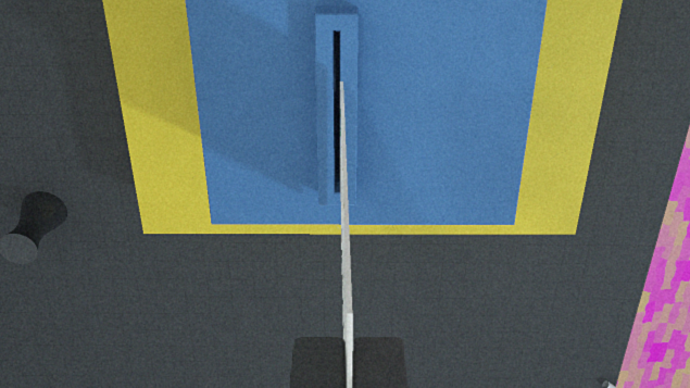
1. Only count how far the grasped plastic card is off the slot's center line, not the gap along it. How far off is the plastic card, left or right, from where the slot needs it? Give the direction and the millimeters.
1.9 mm right
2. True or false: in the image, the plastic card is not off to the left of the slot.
True
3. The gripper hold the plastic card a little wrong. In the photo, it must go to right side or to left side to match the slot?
Left side
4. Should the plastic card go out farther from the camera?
No
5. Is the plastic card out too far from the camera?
Yes
